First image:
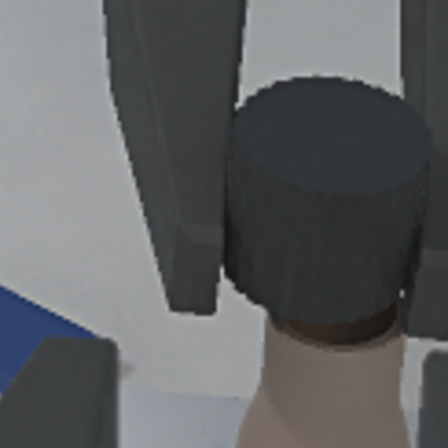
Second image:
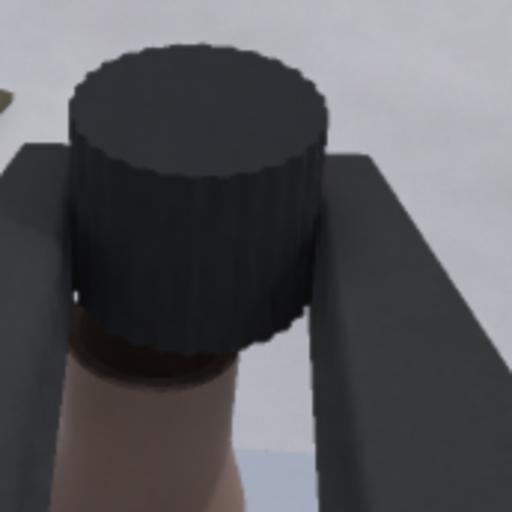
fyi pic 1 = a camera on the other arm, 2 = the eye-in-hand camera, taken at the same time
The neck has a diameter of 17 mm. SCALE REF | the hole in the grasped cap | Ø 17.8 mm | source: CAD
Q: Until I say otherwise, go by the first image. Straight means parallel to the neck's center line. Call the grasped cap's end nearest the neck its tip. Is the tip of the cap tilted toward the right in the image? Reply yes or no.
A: no

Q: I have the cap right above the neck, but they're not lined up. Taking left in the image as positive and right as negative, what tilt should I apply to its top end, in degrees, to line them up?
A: 3°

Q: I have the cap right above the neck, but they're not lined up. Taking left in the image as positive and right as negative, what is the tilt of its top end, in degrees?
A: -3°

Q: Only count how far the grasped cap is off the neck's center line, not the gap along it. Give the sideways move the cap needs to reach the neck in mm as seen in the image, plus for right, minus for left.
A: +3 mm

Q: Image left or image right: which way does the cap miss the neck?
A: Image left
